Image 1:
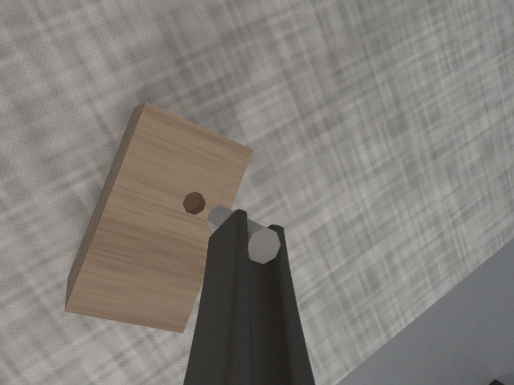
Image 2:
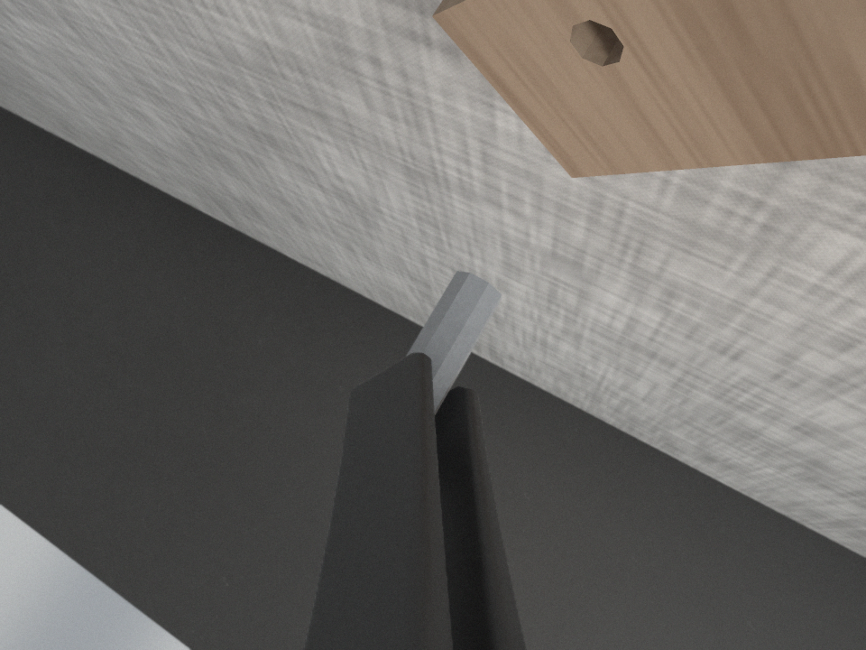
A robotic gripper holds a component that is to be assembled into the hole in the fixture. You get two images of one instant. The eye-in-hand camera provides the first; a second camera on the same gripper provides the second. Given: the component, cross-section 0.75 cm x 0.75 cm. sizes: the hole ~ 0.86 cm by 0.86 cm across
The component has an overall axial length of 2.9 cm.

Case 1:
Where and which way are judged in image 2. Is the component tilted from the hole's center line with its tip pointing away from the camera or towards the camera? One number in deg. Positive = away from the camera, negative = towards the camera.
0
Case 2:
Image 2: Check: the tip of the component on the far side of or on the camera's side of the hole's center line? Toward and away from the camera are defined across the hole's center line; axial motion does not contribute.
Far side
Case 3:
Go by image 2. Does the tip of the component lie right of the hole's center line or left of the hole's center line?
Right
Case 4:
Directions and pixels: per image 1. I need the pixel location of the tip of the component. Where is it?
[220, 218]
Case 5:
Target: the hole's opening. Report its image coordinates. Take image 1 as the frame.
[194, 203]
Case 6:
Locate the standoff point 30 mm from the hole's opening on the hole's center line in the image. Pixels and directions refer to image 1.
[219, 218]
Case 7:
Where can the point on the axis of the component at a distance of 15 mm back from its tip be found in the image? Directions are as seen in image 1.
[239, 230]
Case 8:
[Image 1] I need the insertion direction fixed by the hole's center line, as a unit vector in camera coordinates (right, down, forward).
[-0.41, -0.14, 0.90]
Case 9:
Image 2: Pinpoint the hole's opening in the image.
[596, 44]
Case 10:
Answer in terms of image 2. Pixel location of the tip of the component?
[478, 285]
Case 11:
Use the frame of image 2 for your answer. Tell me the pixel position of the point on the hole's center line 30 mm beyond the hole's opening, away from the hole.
[504, 198]
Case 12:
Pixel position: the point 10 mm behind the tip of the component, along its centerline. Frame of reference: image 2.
[445, 342]
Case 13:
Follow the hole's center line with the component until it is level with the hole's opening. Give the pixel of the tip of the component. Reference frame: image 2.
[606, 67]
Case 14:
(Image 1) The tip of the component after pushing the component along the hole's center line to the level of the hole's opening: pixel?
[184, 196]
